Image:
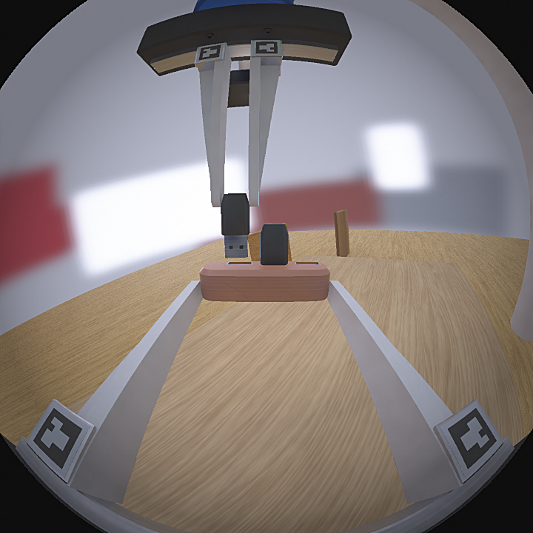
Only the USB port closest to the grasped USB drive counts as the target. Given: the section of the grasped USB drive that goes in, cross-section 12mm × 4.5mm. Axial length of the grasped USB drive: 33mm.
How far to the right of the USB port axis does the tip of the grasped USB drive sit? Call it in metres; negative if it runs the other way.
-0.0016

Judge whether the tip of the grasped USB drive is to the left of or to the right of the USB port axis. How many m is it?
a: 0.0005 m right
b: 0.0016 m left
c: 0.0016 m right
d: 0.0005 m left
b

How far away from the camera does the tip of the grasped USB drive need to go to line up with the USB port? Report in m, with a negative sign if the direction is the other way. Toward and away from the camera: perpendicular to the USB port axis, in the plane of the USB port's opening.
0.0001

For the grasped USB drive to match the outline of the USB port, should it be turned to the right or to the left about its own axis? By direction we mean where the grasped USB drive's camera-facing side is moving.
Left

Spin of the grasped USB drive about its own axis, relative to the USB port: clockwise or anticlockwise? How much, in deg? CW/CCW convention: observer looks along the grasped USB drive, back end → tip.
Anticlockwise, 9 deg
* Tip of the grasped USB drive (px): (236, 256)
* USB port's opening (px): (239, 263)
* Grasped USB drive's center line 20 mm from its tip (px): (235, 218)
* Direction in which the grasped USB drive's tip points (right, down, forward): [0.00, 0.96, 0.27]
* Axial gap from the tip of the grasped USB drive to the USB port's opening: 0.0037 m
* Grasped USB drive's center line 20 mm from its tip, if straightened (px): (235, 218)
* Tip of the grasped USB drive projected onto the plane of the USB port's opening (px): (236, 263)
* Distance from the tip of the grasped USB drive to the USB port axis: 0.0016 m
